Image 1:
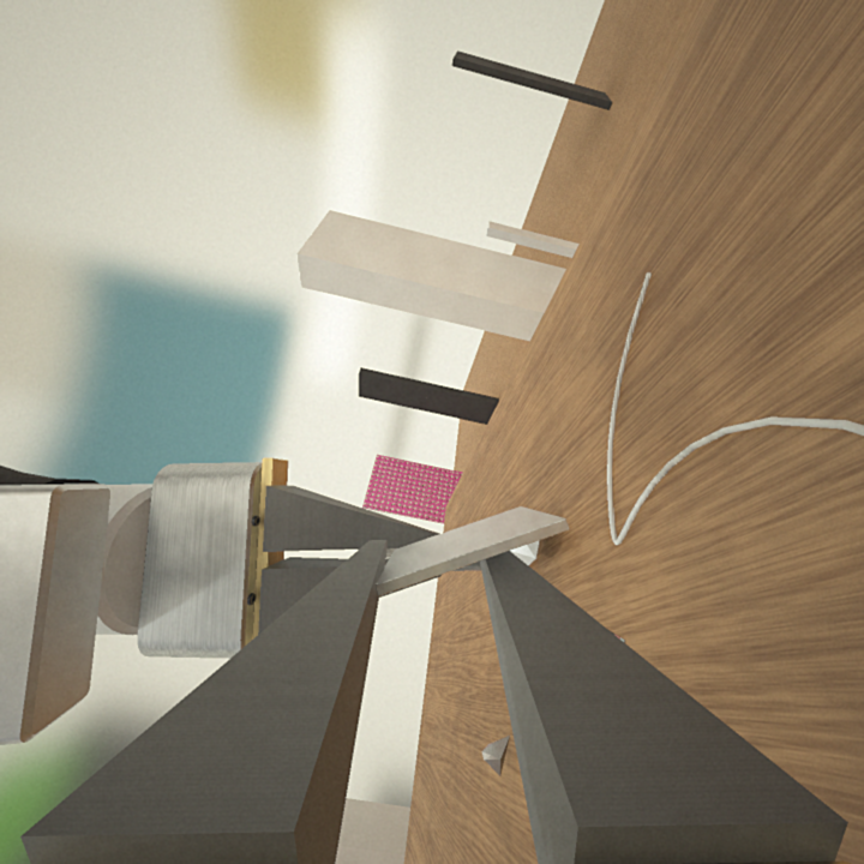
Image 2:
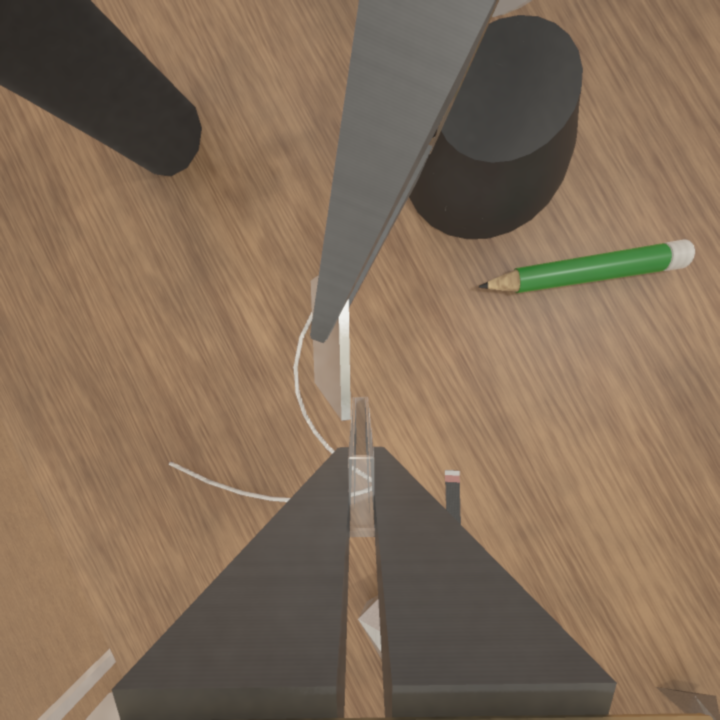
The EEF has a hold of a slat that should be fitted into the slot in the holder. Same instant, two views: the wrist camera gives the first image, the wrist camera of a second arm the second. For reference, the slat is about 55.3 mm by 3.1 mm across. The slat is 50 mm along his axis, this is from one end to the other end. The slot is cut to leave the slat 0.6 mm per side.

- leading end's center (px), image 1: [459, 531]
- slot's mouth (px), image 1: [429, 562]
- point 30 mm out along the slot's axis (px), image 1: [429, 582]
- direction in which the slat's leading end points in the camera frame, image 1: [0.00, 0.14, 0.99]
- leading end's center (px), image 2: [328, 397]
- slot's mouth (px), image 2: [360, 418]
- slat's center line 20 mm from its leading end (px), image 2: [327, 349]
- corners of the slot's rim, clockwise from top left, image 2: [355, 397], [365, 397], [368, 454], [353, 455]
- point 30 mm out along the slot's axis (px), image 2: [359, 339]
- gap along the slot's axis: 5 mm
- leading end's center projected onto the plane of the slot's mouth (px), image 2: [329, 408]
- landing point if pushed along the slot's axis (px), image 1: [458, 530]
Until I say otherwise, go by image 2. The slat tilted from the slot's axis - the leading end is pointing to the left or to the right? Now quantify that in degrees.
0°
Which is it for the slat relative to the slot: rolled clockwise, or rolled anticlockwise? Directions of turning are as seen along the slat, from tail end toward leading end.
anticlockwise
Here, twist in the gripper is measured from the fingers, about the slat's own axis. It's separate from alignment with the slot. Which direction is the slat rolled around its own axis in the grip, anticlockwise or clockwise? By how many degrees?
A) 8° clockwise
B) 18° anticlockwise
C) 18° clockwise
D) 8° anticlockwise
B
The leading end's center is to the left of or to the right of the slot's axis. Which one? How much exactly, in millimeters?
left, 12 mm
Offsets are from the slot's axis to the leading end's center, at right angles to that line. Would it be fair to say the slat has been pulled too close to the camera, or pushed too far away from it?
pushed
